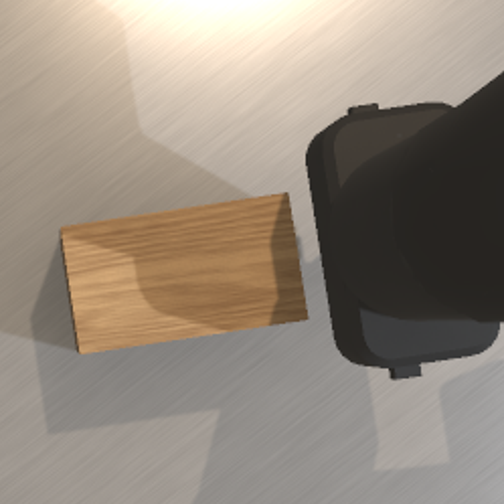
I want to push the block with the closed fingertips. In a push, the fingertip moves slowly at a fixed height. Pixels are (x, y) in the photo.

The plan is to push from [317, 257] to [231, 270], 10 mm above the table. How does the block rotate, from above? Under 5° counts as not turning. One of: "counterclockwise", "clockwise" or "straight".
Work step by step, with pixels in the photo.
In the photo, it goes mostly left.
The center of mass is at [175, 276]. Projected to the push's height, it's at [170, 278].
The push's line passes through the center of mass.
Pushing left, through the center of mass, slides it with almost no turn.
Answer: straight
